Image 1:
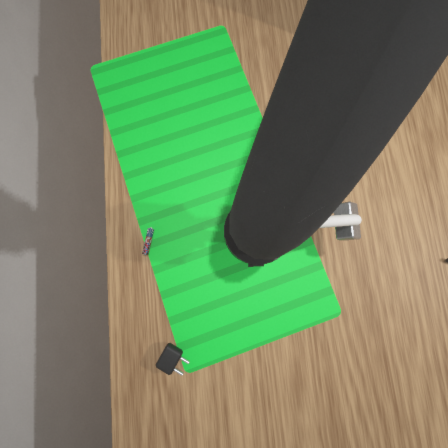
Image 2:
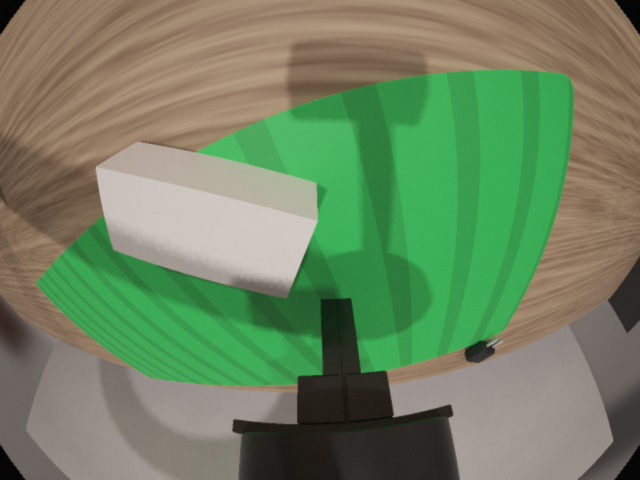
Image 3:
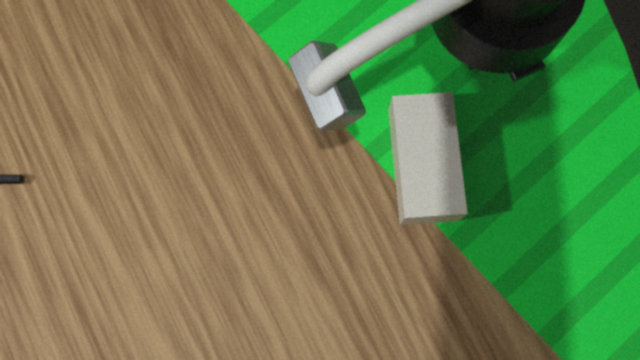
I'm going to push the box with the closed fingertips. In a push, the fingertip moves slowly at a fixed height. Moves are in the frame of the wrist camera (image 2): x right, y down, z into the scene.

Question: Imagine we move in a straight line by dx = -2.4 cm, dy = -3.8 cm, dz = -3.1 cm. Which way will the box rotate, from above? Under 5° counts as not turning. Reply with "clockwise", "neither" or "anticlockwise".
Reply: anticlockwise

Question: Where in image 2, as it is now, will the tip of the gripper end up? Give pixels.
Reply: (285, 235)
